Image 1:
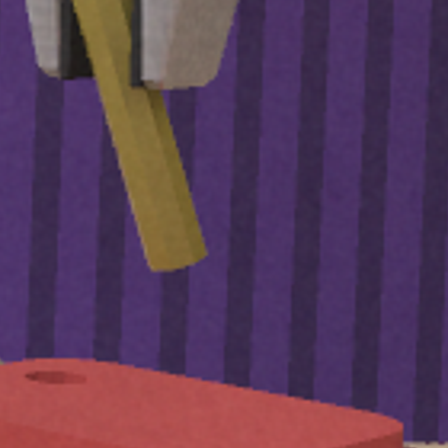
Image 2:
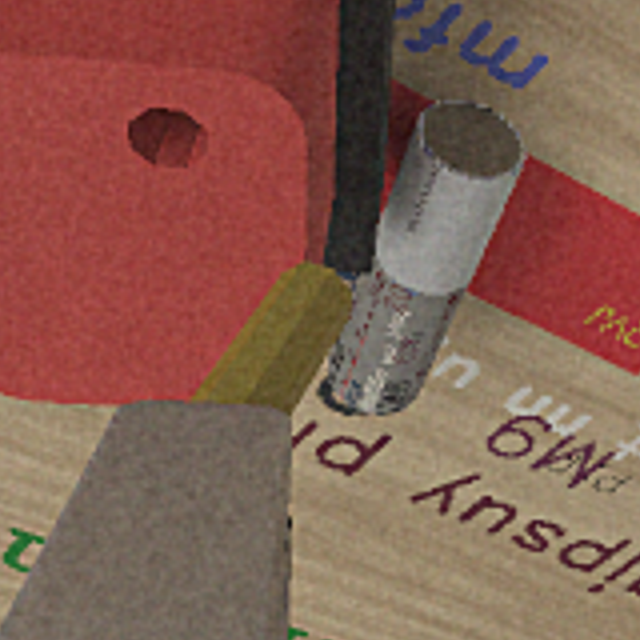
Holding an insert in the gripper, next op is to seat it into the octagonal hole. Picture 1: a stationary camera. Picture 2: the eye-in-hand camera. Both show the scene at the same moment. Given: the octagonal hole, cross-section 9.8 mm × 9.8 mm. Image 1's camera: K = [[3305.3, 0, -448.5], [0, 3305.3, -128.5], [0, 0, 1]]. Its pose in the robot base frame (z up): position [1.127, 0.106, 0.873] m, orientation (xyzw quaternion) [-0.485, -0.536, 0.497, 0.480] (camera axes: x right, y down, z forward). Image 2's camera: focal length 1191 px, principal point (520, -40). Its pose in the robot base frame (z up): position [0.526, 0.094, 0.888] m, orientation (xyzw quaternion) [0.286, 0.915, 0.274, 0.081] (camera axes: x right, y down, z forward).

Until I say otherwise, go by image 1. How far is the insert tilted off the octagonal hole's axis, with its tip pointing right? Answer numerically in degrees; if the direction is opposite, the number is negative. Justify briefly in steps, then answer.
Tip at (177, 260)
30 mm back along its center line: (126, 79)
If it were straight, that would be at (185, 69)
The difference has a component of 58.8 px left
At about 6.52 px/mm, that's 58.8 / 6.52 = 9.0 mm
Its back end leans asin(9.0 / 30) = 17° that way, so its tip points right
=> 17

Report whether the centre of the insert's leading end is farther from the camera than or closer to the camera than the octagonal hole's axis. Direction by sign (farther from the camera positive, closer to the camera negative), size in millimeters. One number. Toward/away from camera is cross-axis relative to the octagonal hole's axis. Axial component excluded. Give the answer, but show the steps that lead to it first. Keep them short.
Image 1: tip at (177, 260), octagonal hole at (57, 377)
Image 2: tip at (316, 295), octagonal hole at (168, 138)
Let g be the gap along the axis, d the offset away from image 1's camera, and s the offset to the right in image 1
s ≈ 17.7 mm
In image 1 it looks 19.3 mm out along the axis: 0.98 g + 0.19 d = 19.3
In image 2 it looks 12.5 mm out along the axis: 0.69 g - 0.56 d + 0.45 s = 12.5
Solving: g = 17.2 mm, d = 13.1 mm
=> 13.1

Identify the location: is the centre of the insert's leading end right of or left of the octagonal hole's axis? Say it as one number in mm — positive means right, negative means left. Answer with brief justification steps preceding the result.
Tip at (177, 260), octagonal hole at (57, 377)
Gap along the axis ≈ 17.2 mm
Pushed straight in, it lands at (173, 369)
Its miss has a component of 115.9 px right
Scale that way ≈ 6.54 px/mm
Offset = 115.9 / 6.54 = 17.7 mm
=> 17.7

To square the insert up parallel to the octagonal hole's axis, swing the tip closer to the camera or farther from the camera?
Closer
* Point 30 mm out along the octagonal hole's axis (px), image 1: (64, 183)
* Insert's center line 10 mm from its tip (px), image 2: (279, 350)
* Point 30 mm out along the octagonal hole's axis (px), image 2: (99, 331)
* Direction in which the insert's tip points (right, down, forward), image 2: [0.24, -0.35, 0.91]
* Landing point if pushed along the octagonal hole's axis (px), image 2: (333, 192)

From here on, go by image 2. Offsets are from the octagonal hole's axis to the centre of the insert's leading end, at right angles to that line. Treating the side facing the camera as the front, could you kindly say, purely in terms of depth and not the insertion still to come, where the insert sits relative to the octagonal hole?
Behind it
